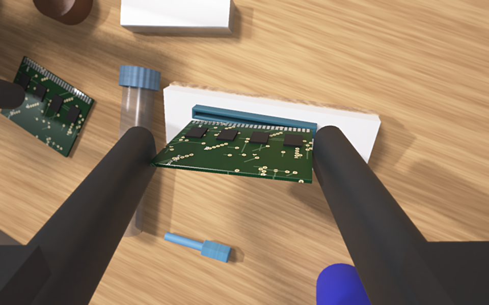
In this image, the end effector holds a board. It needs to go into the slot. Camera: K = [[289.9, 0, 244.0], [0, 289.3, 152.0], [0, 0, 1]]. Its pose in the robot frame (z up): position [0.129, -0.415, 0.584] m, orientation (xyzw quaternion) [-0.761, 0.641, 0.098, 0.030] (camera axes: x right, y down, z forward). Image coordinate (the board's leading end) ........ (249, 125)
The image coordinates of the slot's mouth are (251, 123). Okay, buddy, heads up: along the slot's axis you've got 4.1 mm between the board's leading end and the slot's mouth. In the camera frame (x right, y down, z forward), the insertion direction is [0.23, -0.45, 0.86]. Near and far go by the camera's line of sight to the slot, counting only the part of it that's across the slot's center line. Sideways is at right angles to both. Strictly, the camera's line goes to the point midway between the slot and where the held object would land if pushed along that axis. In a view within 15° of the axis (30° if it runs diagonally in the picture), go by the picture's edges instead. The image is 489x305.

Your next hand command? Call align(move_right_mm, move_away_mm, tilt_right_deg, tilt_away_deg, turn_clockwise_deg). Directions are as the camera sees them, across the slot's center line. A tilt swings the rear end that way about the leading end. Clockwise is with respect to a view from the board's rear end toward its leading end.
align(0.0, 0.2, -2, 1, 5)
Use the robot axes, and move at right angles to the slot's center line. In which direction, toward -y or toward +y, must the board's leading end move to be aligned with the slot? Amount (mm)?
0.1 mm +y
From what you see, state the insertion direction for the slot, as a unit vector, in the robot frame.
[0.38, 0.00, -0.93]
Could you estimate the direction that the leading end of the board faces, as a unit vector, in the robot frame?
[0.38, 0.03, -0.92]
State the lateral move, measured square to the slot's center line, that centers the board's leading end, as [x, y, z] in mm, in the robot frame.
[-0.2, 0.1, -0.1]
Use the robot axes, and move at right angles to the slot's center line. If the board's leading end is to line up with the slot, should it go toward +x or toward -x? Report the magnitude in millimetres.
0.2 mm -x
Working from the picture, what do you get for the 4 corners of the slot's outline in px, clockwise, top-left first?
(195, 112), (311, 130), (310, 135), (195, 116)
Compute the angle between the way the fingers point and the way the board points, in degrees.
12.3
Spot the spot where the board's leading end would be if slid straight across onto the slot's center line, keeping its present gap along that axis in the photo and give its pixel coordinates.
(249, 126)
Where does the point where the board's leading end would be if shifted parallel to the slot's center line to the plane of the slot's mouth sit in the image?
(251, 122)
